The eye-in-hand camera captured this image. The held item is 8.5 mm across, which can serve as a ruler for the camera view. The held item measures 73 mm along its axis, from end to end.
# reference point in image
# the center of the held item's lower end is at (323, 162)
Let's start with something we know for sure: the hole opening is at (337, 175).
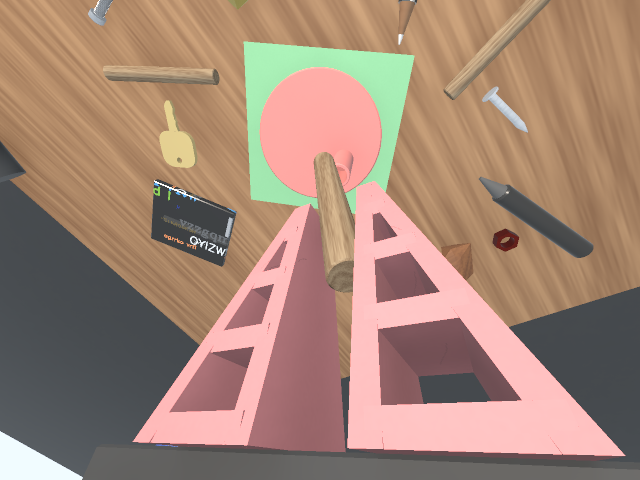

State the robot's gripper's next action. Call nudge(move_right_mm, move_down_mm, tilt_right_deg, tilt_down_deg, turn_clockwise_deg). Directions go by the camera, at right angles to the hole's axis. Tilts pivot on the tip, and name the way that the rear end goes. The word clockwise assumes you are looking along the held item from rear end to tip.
nudge(4.0, 11.9, -12, -3, 0)

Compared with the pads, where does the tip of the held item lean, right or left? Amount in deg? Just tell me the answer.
Left, 13°

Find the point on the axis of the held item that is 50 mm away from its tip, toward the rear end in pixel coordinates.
(336, 218)

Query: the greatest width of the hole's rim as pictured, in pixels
18 px

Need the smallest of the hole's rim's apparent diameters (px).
18 px

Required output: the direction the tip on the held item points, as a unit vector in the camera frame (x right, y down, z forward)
[-0.05, -0.53, 0.84]

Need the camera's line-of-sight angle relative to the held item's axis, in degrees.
17°

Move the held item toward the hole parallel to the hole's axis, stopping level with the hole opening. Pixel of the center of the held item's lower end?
(330, 151)
